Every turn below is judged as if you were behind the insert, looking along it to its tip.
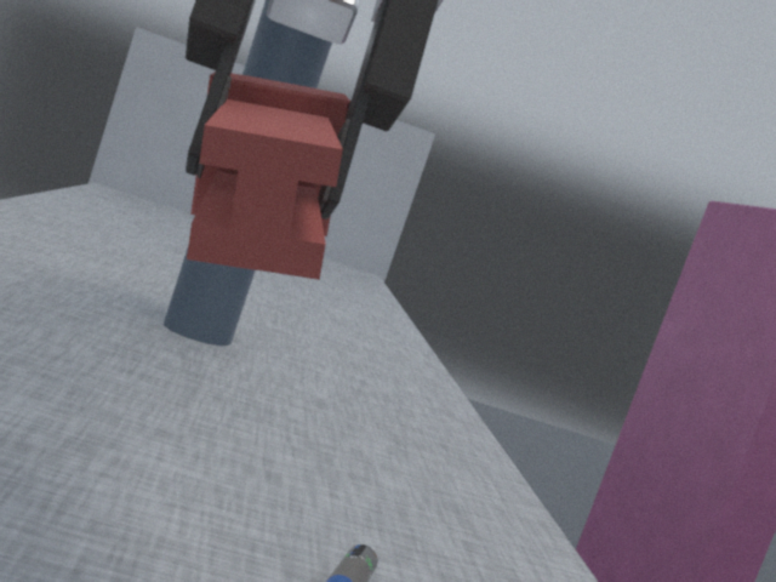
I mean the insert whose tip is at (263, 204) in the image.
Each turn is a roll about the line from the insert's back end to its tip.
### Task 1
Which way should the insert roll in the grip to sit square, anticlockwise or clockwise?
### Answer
Anticlockwise
